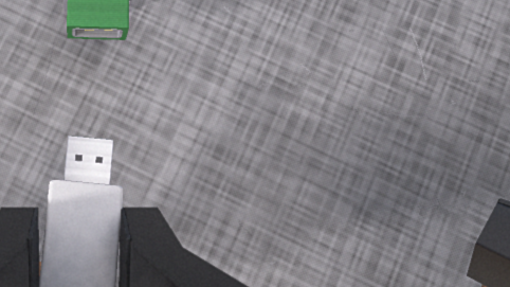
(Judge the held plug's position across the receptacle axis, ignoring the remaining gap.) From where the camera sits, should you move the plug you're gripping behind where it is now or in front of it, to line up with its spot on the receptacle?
Behind
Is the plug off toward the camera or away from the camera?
toward the camera
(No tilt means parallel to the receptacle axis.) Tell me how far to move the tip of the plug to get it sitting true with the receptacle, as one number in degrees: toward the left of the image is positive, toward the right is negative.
4°
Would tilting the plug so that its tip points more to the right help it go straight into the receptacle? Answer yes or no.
no
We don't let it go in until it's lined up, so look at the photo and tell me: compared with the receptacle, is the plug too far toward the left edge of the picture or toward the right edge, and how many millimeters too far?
Toward the left edge, 1 mm
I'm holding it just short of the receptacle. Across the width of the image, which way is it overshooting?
To the left.
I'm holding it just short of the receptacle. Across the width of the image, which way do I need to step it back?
To the right.
